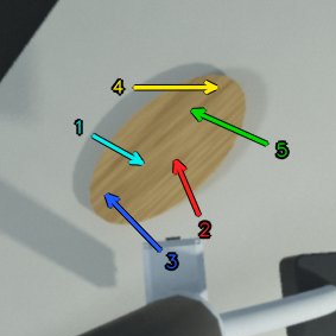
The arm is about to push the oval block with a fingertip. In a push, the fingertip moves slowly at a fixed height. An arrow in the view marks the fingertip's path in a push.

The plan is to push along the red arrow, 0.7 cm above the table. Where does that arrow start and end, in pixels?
From (198, 214) to (176, 161)

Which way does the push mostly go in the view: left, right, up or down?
up

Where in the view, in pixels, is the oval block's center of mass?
(169, 148)

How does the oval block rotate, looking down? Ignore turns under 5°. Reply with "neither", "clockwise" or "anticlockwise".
neither
